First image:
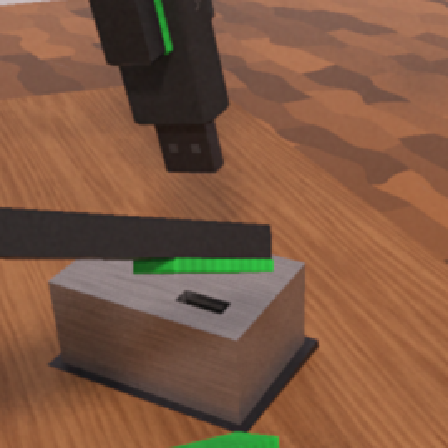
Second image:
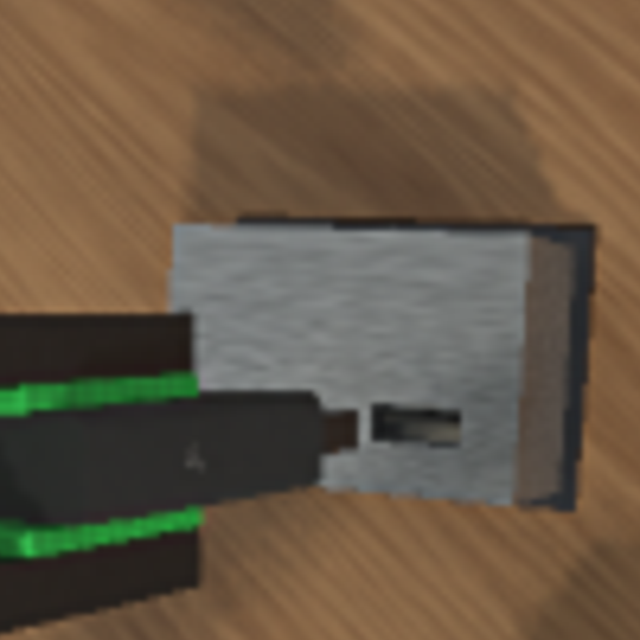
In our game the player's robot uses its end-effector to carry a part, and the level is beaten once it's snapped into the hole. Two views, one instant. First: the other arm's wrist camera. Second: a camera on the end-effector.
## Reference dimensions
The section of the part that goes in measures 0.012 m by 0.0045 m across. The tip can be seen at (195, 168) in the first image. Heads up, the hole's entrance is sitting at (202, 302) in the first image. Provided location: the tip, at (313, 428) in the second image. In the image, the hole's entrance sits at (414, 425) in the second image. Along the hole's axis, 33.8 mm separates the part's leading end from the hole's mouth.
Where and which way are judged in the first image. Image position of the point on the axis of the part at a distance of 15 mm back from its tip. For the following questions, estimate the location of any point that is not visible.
(179, 101)

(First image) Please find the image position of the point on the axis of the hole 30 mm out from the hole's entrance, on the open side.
(195, 186)

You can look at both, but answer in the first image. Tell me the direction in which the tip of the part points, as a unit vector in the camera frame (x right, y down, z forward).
[0.18, 0.83, 0.52]

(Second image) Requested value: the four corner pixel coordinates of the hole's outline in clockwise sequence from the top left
(371, 403), (461, 409), (459, 448), (369, 441)

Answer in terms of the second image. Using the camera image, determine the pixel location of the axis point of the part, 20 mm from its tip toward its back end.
(206, 442)

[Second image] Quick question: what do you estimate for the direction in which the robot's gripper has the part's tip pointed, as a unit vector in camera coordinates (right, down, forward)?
[0.61, -0.01, 0.80]

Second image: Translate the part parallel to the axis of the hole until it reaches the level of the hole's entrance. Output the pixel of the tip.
(413, 419)

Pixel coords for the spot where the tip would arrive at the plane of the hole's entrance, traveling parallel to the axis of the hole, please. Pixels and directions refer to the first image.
(203, 300)

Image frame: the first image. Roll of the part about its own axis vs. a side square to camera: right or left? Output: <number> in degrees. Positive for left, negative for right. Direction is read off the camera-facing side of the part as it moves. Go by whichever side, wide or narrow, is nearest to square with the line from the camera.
33

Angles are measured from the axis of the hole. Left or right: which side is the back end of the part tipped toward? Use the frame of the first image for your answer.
Left

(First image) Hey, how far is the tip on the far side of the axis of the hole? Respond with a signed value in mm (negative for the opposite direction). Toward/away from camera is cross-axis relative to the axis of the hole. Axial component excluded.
0.8

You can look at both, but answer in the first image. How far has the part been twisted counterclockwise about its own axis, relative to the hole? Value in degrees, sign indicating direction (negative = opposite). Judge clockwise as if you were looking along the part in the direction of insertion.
4

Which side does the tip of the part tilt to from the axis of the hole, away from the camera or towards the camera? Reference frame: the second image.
Towards

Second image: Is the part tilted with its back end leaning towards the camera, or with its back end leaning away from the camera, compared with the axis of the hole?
Away
